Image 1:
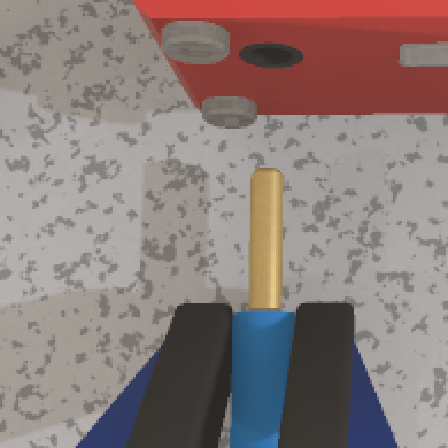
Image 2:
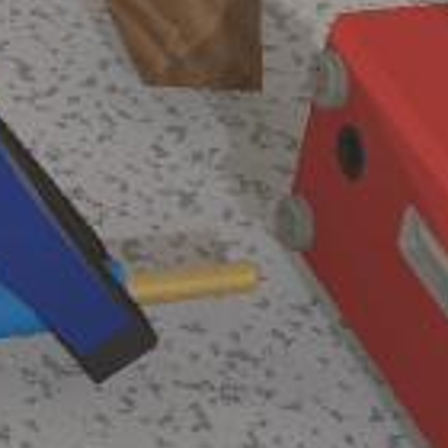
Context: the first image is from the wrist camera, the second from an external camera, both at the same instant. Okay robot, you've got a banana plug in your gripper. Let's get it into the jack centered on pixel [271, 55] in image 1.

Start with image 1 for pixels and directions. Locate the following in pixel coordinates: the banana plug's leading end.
[267, 170]
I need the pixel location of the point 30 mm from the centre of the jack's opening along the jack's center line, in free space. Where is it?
[265, 341]
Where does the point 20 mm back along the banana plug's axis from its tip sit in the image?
[264, 331]
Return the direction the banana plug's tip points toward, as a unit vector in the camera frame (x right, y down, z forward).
[-0.01, -0.98, 0.20]
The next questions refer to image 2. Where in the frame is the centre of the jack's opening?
[350, 152]
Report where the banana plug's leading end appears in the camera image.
[254, 275]
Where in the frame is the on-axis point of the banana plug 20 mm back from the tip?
[99, 293]
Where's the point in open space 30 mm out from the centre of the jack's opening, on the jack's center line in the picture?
[110, 178]
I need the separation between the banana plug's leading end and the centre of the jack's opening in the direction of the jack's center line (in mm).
7 mm
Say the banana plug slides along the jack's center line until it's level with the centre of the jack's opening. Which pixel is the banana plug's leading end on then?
[309, 268]
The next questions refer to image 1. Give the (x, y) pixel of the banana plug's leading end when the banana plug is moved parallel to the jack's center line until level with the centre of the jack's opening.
[268, 115]
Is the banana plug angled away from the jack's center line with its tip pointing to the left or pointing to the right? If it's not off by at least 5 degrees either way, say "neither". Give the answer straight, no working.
neither
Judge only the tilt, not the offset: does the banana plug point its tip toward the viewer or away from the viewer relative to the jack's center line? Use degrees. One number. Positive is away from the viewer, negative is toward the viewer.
0
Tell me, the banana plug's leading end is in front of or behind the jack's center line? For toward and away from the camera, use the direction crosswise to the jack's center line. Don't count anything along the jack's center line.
Behind
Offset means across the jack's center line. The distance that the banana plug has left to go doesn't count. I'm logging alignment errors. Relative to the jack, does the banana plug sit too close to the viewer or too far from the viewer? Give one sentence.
It sits too far from the viewer.
